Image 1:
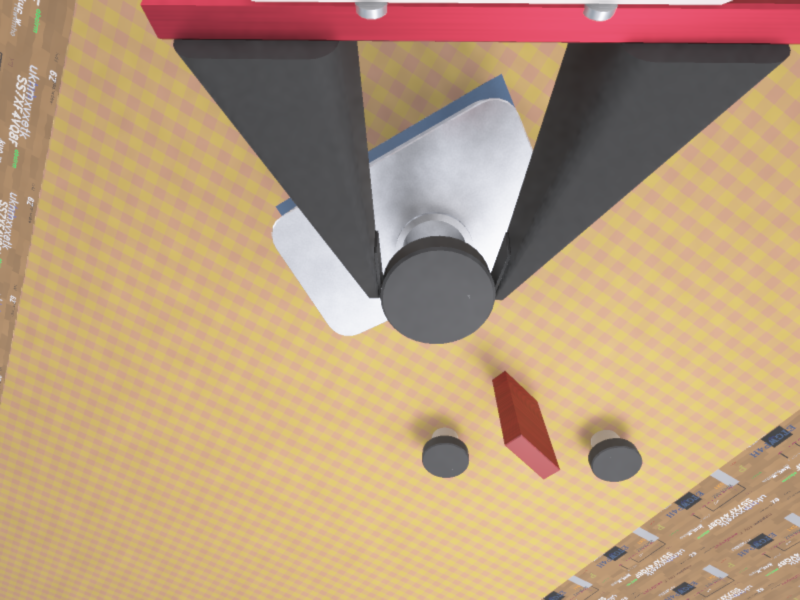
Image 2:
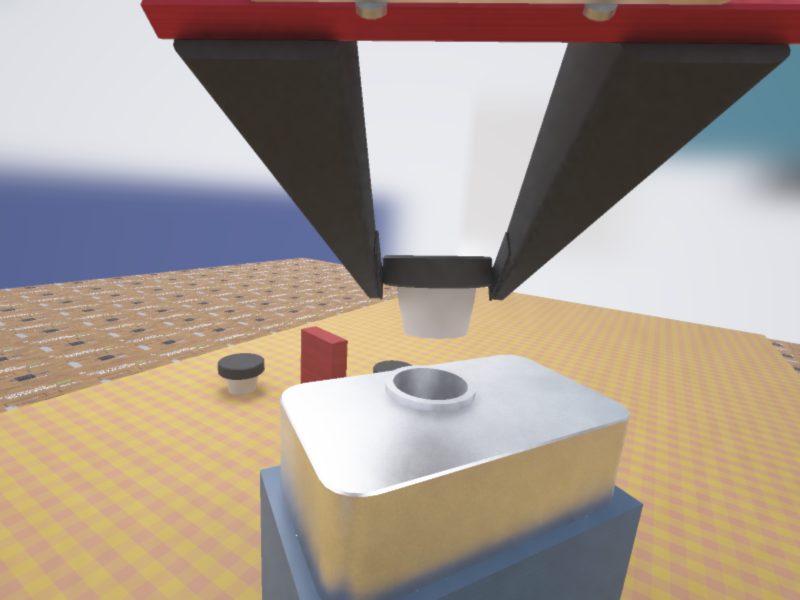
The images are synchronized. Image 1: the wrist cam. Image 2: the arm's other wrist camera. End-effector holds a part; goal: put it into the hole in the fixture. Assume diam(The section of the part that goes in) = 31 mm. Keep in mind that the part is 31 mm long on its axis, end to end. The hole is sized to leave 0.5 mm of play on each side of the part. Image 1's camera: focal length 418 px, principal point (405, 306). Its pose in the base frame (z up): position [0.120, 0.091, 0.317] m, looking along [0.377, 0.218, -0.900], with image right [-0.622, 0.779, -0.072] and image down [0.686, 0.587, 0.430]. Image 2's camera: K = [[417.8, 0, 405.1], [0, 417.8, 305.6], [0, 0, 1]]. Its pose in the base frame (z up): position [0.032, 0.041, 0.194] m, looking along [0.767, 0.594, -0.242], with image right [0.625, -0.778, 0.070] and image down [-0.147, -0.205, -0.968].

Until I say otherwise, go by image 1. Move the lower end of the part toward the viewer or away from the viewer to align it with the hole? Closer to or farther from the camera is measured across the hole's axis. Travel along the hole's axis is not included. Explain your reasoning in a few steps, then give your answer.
Image 1: leading end at (434, 262), hole at (434, 252)
Image 2: leading end at (435, 332), hole at (430, 382)
Let g be the gap along the axis, d the offset away from image 1's camera, and s the offset to the right in image 1
s ≈ 0.1 mm
In image 1 it looks 4.4 mm out along the axis: 0.31 g + 0.95 d = 4.4
In image 2 it looks 19.9 mm out along the axis: 0.91 g + 0.41 d - 0.04 s = 19.9
Solving: g = 23.2 mm, d = -2.9 mm
Answer: Away
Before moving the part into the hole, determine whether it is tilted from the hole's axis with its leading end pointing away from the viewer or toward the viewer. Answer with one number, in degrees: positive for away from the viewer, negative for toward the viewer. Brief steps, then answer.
If it were straight, the part would be seen about 20° from end-on
It's seen about 27° from end-on
Its back end leans 27 - 20 = 7° away from the viewer, so its leading end points toward the viewer
Answer: -7
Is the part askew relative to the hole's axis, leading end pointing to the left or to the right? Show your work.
Leading end at (434, 262)
30 mm back along its center line: (437, 299)
If it were straight, that would be at (433, 289)
The difference has a component of 4.6 px to the right
At about 2.67 px/mm, that's 4.6 / 2.67 = 1.7 mm
Its back end leans asin(1.7 / 30) = 3° that way, so its leading end points to the left
Answer: Left
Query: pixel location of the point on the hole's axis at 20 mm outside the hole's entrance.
(433, 266)
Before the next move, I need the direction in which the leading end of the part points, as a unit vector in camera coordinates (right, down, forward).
[0.01, -0.55, 0.84]
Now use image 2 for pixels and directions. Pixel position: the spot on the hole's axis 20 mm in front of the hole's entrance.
(434, 337)
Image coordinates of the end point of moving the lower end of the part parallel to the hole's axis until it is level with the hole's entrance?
(430, 385)
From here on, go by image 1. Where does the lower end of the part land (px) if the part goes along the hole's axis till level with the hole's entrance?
(434, 246)
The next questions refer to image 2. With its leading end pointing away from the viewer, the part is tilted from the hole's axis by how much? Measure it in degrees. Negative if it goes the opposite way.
-7
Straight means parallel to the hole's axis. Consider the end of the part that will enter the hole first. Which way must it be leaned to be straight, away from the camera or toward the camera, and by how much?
Away from the camera, 7°
